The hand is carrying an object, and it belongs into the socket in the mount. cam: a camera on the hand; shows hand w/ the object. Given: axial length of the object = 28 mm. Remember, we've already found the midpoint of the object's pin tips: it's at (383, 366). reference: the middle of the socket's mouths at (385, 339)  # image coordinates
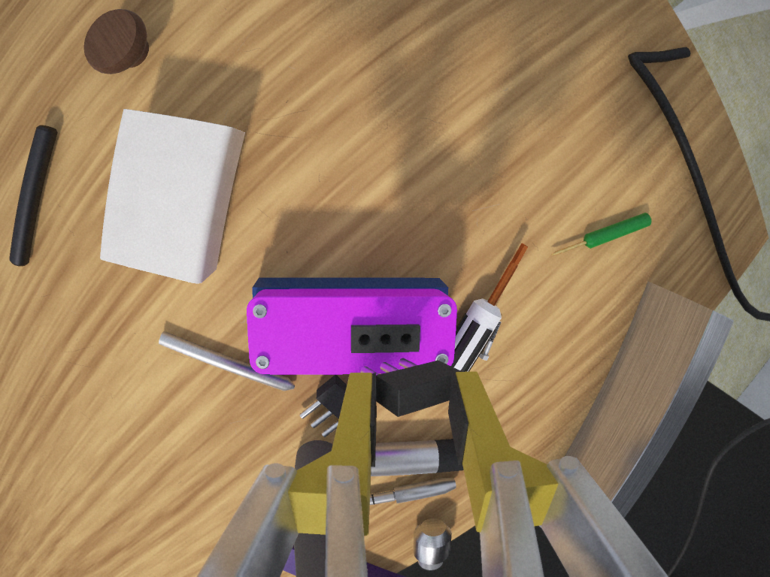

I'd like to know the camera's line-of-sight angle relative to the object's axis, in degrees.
38
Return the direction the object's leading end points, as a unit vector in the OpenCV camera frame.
[-0.54, -0.16, 0.83]
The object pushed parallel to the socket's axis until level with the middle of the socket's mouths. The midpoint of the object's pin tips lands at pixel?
(380, 355)
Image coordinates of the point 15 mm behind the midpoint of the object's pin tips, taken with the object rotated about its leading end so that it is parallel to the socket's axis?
(389, 382)
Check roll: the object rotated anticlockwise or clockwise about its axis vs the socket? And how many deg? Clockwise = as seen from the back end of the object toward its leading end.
1° anticlockwise
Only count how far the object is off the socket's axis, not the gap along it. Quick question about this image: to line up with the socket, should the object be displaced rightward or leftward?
It should be displaced rightward.
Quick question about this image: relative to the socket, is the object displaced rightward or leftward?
It's displaced leftward.
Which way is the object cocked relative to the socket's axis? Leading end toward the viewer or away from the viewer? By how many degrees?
10° toward
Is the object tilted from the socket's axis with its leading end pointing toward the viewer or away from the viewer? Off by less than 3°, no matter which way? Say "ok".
toward
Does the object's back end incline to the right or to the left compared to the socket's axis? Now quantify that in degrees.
23° right
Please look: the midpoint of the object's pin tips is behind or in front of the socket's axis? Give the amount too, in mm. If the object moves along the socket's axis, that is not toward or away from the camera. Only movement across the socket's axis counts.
5 mm behind
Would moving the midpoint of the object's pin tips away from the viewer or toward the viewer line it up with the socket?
toward
